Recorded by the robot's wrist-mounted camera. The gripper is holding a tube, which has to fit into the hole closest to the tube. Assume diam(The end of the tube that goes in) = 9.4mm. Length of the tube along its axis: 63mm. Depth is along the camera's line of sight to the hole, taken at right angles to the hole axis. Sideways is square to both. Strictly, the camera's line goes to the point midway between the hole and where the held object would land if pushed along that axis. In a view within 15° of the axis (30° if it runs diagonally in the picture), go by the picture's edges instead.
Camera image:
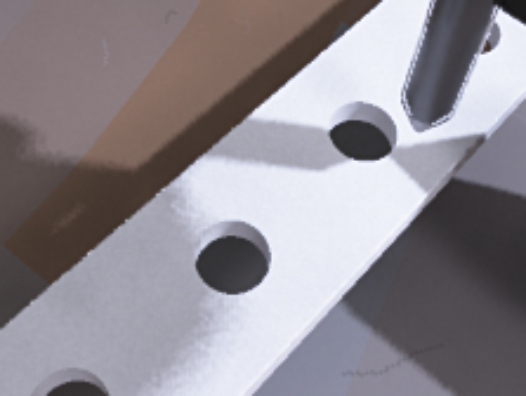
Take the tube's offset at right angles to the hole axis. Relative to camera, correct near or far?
Far
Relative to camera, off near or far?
Near
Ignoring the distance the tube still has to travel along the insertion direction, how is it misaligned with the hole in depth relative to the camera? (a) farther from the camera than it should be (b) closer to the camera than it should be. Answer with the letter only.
b
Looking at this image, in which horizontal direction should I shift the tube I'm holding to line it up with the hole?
To the left.
